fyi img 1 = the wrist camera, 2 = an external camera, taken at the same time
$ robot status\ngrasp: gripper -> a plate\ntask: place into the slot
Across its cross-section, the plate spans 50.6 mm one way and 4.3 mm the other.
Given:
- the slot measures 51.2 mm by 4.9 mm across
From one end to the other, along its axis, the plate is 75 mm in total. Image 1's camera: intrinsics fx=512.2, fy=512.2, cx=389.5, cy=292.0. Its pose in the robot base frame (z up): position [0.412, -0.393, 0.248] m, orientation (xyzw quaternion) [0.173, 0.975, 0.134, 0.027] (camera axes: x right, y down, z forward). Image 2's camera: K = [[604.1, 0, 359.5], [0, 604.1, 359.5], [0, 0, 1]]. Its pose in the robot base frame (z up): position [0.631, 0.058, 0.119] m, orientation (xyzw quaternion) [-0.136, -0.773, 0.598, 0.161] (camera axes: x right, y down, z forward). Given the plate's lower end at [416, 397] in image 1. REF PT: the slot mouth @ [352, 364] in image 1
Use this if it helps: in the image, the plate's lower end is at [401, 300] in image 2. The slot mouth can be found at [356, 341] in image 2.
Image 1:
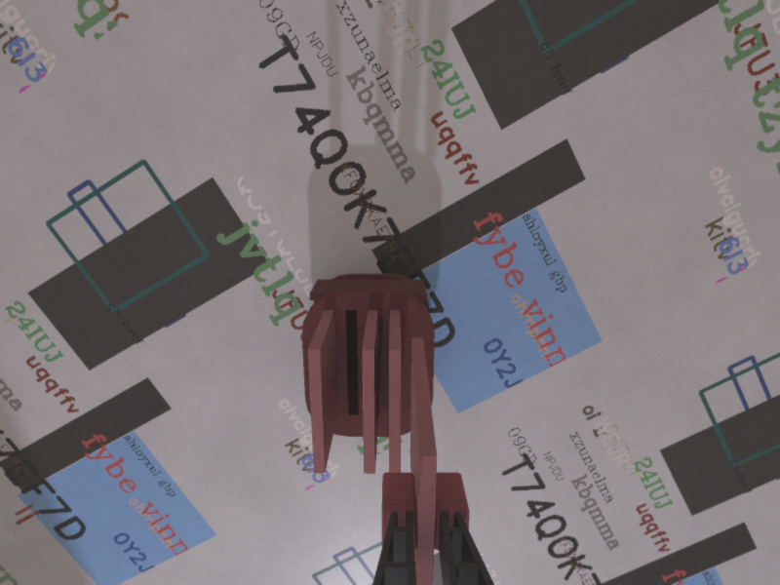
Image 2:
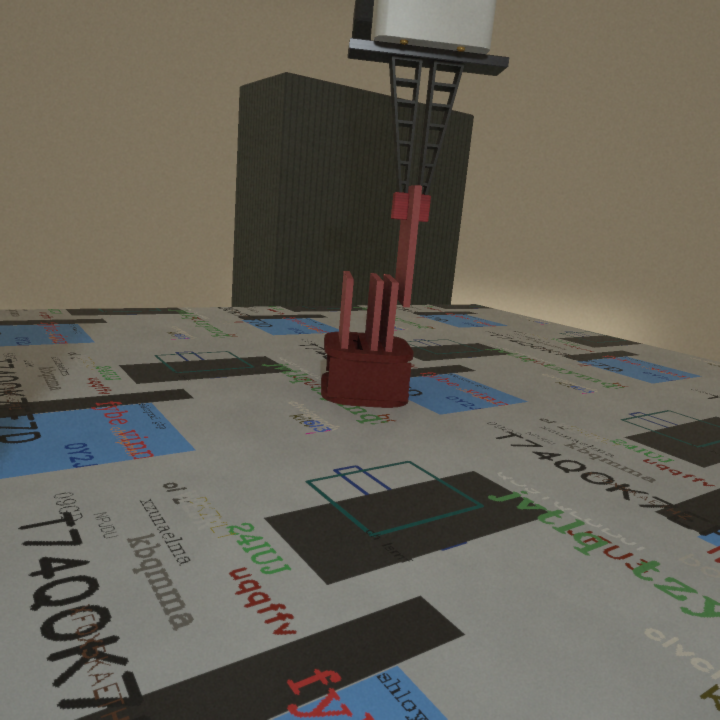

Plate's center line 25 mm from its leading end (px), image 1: [418, 432]
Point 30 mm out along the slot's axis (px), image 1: [346, 394]
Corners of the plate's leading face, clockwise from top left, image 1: [411, 337], [423, 337], [420, 453], [410, 452]
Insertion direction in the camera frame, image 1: [0.01, -0.27, 0.96]
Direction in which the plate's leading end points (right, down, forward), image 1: [0.02, -0.29, 0.96]
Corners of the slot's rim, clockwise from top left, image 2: [351, 333], [358, 334], [363, 349], [355, 349]
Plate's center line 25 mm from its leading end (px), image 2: [404, 263]
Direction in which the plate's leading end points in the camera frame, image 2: [-0.08, 0.96, 0.26]
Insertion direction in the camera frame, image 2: [-0.09, 0.97, 0.23]
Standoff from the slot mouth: 30.3 mm
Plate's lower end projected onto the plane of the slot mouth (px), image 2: [396, 344]
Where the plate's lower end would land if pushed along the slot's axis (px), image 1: [413, 366]

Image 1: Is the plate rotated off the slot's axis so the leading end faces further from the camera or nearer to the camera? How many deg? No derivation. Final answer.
1 deg nearer

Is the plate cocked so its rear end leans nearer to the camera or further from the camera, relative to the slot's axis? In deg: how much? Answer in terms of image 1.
1 deg further

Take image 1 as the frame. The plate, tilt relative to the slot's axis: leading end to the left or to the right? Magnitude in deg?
1 deg right

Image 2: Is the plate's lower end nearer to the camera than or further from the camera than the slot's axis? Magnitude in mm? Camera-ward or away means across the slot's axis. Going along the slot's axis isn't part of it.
2.3 mm further

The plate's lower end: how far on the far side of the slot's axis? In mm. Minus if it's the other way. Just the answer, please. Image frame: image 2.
+2.3
